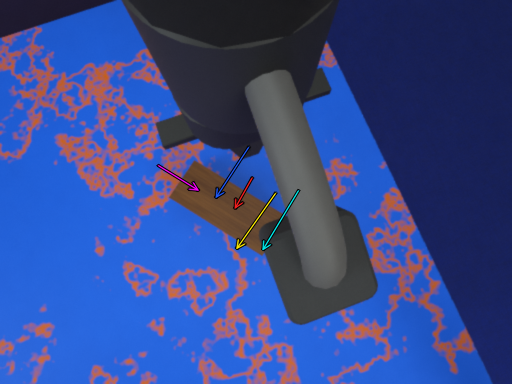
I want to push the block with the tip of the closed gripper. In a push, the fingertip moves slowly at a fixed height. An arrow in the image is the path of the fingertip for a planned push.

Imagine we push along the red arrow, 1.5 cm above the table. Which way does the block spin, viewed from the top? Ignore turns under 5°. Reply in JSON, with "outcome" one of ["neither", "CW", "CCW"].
{"outcome": "CW"}
